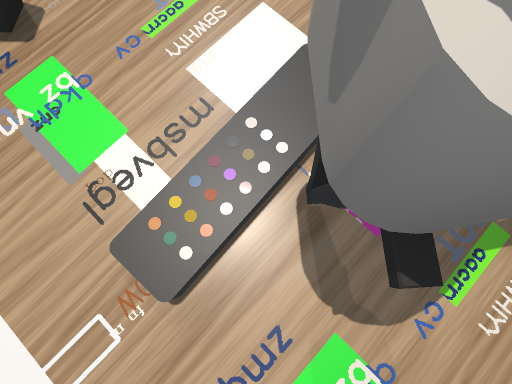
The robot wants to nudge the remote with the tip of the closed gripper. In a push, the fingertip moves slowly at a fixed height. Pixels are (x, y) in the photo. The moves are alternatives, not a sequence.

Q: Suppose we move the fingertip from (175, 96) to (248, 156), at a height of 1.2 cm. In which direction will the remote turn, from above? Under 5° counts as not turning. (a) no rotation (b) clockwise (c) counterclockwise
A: b

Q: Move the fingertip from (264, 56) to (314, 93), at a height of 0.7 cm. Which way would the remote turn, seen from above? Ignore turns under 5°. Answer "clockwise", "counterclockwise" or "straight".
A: clockwise

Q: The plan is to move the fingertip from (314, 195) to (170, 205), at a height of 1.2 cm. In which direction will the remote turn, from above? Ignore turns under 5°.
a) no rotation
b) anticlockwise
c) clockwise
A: c

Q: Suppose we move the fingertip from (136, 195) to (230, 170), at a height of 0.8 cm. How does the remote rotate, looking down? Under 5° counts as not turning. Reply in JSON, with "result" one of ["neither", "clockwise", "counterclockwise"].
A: {"result": "counterclockwise"}

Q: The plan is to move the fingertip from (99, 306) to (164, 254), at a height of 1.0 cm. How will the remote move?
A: It slides along with almost no turn.

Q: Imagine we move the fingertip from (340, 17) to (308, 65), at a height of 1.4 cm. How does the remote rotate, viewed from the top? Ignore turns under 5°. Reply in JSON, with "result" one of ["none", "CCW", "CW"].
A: {"result": "none"}
